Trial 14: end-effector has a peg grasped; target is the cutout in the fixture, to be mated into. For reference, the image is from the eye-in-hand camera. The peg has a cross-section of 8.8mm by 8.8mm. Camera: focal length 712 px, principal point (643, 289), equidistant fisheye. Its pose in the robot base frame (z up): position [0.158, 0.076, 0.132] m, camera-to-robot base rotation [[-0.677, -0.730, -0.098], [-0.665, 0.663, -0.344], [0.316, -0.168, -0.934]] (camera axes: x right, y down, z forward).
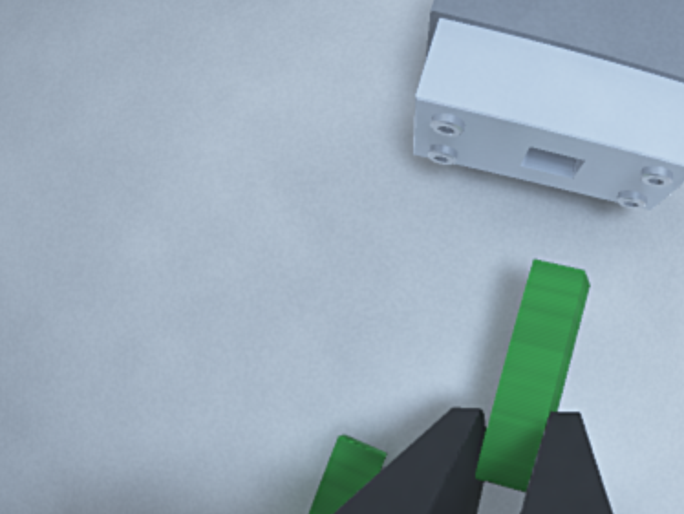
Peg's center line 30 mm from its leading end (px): (516, 448)
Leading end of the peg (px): (563, 271)
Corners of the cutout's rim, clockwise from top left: (529, 146), (585, 160), (572, 178), (520, 166)
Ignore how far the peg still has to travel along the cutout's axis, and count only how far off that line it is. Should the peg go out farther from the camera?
No
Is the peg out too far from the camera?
Yes
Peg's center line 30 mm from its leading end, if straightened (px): (533, 451)
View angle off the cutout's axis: 68°
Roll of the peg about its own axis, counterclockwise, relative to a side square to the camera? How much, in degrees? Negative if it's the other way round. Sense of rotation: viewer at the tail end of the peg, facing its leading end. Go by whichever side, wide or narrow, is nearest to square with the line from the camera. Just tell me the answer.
11
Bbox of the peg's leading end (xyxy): [533, 258, 590, 284]
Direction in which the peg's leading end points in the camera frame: [0.23, -0.94, 0.24]
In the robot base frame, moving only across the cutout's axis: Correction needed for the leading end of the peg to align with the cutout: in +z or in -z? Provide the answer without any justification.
+z
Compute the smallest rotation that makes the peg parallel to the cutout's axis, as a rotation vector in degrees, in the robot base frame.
[0, 0, 5]
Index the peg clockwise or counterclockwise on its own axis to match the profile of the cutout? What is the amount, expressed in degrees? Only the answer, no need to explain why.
Clockwise, 20°
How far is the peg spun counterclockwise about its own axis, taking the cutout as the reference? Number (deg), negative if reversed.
20
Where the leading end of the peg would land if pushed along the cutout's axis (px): (580, 177)
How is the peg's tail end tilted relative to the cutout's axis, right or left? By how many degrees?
Left, 5°
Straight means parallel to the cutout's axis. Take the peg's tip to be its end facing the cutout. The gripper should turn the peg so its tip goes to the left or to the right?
So the tip goes to the left.
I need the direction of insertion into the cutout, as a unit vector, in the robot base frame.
[0.59, -0.81, 0.00]
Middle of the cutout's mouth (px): (551, 163)
